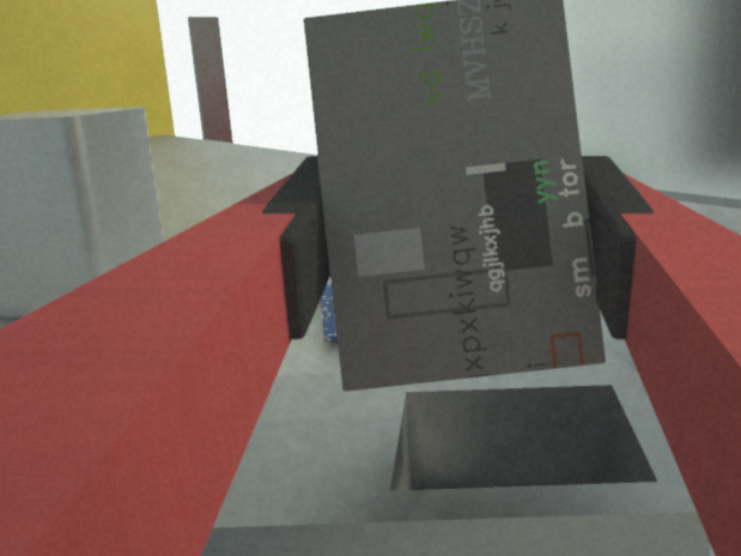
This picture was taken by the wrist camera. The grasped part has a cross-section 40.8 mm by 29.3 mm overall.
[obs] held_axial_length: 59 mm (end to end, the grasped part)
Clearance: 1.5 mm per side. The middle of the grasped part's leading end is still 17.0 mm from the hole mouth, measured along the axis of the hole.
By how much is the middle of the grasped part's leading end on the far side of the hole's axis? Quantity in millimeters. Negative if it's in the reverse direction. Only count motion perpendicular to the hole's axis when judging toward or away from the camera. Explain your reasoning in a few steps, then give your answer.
Bottom at (473, 357), hole at (515, 430)
Gap along the axis ≈ 17.0 mm
Pushed straight in, it lands at (476, 443)
Its miss has a component of 12.3 px closer to the camera
Scale that way ≈ 3.07 px/mm
Offset = 12.3 / 3.07 = 4.0 mm
=> -4.0

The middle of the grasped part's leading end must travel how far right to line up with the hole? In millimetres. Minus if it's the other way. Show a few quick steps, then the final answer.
Bottom at (473, 357), hole at (515, 430)
Gap along the axis ≈ 17.0 mm
Pushed straight in, it lands at (476, 443)
Its miss has a component of 38.7 px left
Scale that way ≈ 5.39 px/mm
Offset = 38.7 / 5.39 = 7.2 mm
=> +7.2

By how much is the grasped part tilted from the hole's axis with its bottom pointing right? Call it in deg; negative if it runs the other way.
+5

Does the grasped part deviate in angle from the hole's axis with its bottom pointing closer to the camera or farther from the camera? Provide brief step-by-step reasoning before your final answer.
If it were straight, the grasped part would be seen about 64° from end-on
It's seen about 78° from end-on
Its upper end leans 78 - 64 = 14° farther from the camera, so its bottom points closer to the camera
=> closer

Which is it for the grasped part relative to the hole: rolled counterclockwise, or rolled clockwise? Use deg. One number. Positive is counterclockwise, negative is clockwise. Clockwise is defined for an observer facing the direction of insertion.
0
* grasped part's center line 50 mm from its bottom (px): (442, 78)
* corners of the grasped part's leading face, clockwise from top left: (372, 353), (575, 330), (606, 363), (342, 392)
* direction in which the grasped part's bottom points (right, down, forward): [0.11, 0.99, -0.02]
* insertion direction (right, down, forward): [0.04, 0.98, 0.22]
